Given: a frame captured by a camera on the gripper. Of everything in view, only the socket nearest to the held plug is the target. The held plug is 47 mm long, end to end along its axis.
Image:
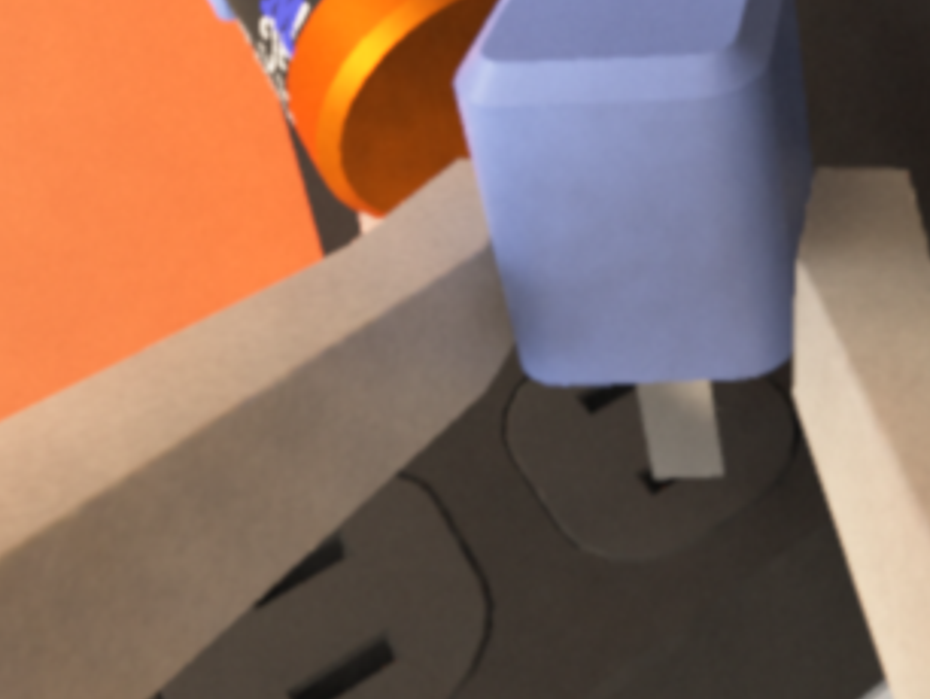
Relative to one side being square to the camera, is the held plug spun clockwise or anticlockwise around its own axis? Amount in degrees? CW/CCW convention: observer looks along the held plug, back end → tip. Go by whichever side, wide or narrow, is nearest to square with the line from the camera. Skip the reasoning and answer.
clockwise, 16 degrees
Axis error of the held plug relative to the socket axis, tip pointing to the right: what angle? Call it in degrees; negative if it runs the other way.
0
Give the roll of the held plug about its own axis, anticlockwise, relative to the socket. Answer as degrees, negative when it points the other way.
-40
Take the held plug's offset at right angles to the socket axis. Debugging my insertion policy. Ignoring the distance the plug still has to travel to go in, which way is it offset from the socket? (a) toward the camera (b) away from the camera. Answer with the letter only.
a
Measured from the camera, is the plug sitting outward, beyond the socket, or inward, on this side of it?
Inward
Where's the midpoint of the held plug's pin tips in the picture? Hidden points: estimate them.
(702, 417)
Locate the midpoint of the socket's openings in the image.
(649, 421)
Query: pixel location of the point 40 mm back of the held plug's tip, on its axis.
(643, 58)
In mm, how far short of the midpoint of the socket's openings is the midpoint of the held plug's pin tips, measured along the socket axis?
3.8 mm
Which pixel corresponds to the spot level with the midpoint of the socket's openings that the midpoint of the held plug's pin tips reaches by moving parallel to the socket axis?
(706, 446)
